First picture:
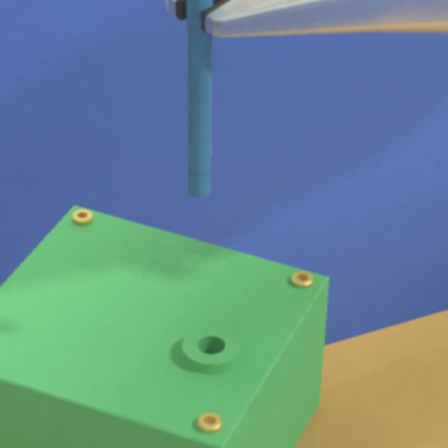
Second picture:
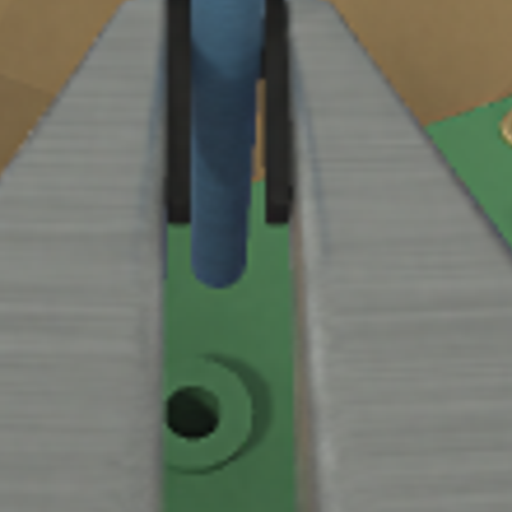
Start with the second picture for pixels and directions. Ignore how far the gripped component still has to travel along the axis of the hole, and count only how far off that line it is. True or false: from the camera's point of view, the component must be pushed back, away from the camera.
False
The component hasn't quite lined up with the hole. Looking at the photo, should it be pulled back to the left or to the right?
It should be pulled back to the left.
